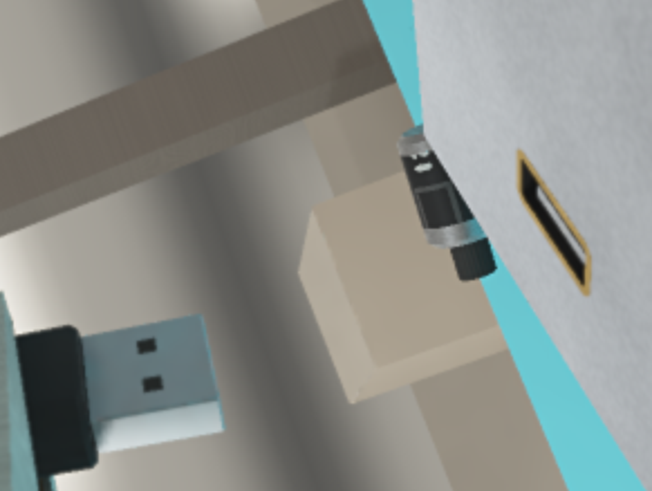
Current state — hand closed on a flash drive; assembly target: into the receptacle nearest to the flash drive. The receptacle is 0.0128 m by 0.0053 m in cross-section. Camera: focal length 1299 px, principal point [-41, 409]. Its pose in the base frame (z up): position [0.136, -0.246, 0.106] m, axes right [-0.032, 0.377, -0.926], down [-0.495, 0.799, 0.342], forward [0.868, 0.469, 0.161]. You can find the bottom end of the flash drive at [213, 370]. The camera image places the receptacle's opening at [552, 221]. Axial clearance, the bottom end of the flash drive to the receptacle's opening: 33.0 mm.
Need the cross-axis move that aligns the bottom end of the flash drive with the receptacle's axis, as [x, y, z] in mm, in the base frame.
[2.5, -1.1, 0.0]

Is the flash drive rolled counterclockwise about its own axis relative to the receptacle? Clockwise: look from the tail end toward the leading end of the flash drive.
yes

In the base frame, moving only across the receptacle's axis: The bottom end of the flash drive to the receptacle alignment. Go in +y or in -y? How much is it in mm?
-y, 1.1 mm

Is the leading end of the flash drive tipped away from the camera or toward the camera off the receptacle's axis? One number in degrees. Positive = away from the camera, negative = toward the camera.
-0.6

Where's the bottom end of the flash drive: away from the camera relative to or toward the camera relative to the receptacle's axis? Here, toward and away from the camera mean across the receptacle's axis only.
toward

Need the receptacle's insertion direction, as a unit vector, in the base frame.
[0.00, 0.00, -1.00]

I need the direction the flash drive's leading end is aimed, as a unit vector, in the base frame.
[-0.09, 0.14, -0.99]

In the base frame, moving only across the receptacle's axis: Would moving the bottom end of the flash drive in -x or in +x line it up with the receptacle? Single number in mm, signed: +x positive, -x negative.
2.5

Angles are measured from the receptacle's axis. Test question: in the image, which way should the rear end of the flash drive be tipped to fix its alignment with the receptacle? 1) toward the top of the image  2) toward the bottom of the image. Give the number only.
2

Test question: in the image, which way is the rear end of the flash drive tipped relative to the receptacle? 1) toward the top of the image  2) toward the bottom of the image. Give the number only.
1

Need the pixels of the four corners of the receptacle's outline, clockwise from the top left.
[521, 155], [586, 251], [584, 289], [521, 194]

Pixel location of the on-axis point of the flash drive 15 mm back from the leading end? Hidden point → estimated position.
[56, 399]

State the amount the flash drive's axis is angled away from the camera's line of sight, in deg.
88.9°

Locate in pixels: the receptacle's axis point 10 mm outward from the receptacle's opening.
[443, 261]

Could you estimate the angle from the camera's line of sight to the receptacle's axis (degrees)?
73.7°

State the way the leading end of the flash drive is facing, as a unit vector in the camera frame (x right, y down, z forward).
[0.97, -0.18, -0.17]

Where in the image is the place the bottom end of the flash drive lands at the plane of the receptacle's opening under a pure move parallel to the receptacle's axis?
[566, 242]
